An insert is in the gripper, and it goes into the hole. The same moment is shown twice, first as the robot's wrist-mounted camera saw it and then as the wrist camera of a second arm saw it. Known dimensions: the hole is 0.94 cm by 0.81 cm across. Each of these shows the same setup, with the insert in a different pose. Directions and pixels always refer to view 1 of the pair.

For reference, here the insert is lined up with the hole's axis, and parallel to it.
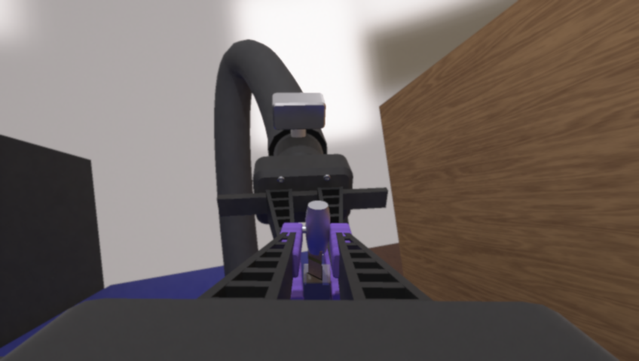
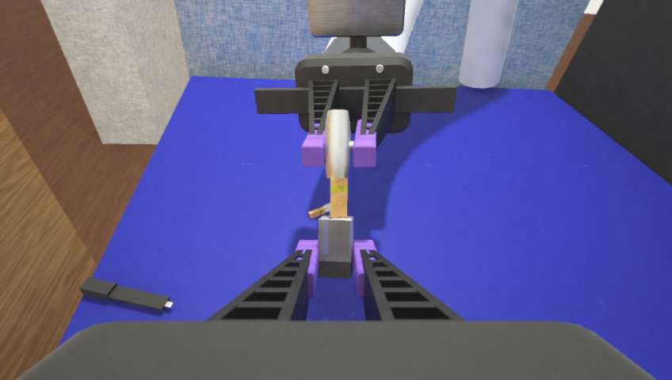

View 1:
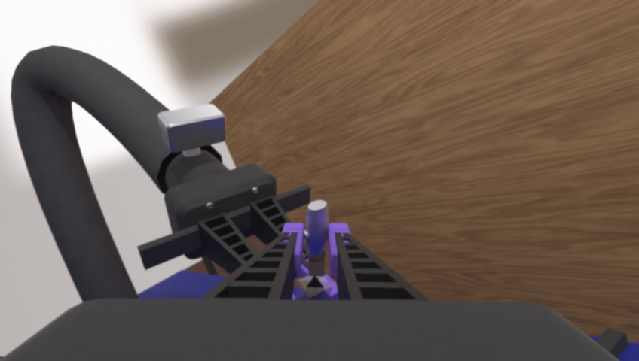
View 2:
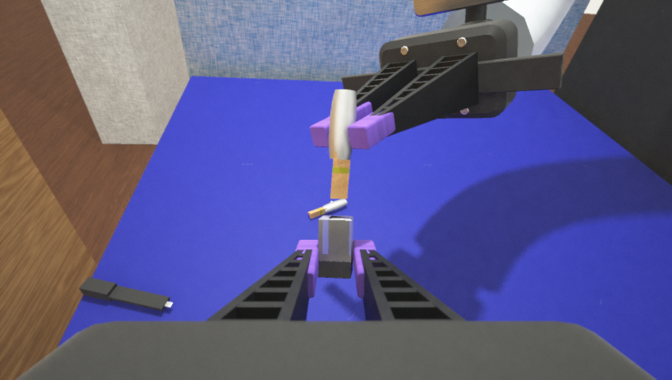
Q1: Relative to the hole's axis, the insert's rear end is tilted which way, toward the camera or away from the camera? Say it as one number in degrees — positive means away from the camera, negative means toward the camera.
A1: -1

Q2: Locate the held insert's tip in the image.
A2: (316, 272)

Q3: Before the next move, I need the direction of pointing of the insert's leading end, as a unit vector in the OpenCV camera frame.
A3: [-0.01, 0.81, 0.58]
